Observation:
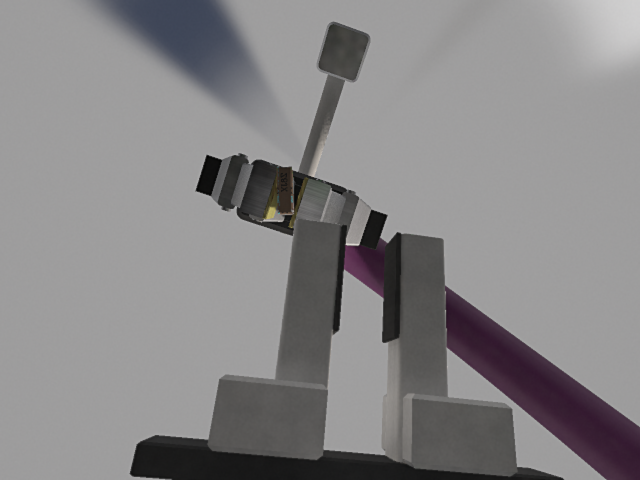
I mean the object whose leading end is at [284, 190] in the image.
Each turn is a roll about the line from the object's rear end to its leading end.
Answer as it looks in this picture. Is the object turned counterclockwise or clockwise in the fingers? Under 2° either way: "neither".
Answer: Counterclockwise

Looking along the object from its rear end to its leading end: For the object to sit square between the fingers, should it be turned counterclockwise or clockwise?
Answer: Counterclockwise
